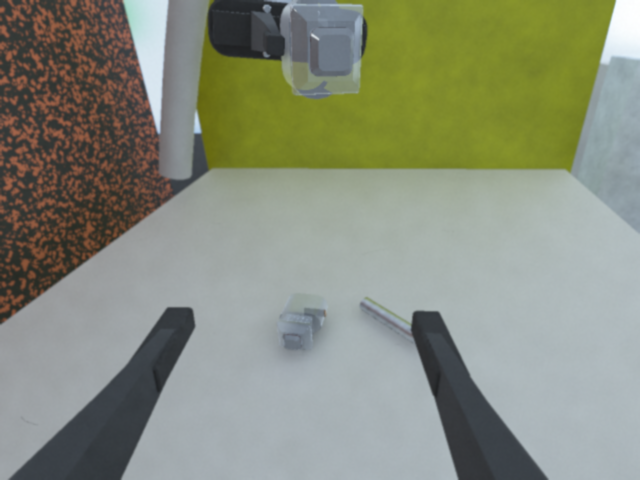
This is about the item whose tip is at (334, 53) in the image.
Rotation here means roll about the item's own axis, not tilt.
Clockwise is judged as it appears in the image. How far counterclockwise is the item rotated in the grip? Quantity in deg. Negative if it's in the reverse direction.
5
